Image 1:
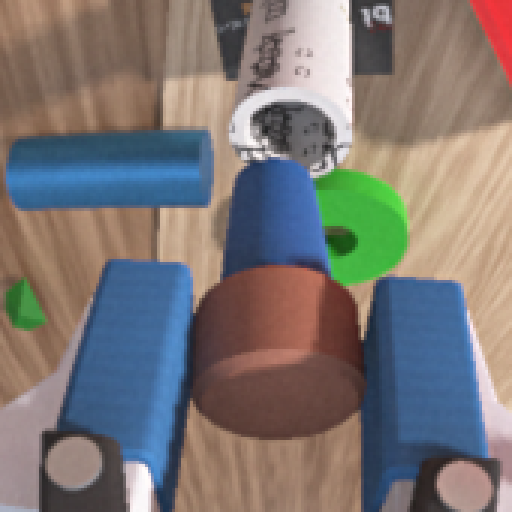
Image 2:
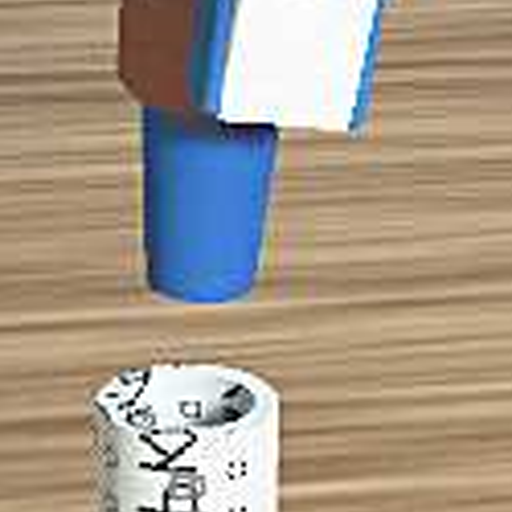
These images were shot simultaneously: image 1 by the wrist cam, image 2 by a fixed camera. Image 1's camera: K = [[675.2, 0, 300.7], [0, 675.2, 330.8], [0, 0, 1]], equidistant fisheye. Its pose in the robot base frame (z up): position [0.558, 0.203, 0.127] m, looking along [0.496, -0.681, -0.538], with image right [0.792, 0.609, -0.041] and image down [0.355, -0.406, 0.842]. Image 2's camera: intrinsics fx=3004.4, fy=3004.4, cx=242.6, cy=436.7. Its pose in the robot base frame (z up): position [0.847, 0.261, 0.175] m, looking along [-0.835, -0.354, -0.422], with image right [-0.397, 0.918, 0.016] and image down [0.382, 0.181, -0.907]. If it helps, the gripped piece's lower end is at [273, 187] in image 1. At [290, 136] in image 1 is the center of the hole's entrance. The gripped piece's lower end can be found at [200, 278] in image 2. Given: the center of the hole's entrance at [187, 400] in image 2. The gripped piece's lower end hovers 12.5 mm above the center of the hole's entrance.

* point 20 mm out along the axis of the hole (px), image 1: [282, 237]
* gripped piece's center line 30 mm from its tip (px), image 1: [279, 381]
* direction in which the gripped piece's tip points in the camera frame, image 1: [-0.04, -0.82, 0.57]
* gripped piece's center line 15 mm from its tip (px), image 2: [209, 140]
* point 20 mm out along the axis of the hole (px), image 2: [189, 214]
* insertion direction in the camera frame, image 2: [-0.02, 0.91, 0.42]
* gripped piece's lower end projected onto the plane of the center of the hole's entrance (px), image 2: [198, 392]
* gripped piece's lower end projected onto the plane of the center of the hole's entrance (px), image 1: [279, 128]

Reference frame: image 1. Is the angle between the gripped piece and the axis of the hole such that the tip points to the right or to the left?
left

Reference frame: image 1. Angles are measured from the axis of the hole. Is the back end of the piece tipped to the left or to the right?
right

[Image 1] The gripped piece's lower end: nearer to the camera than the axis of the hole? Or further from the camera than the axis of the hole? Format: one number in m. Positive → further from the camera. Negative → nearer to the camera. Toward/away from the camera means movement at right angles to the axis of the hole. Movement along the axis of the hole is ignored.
-0.0014

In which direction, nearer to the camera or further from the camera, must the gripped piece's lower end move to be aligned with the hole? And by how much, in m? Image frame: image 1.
further, 0.0014 m

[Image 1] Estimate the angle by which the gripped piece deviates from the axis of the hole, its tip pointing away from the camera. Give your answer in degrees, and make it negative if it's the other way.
2
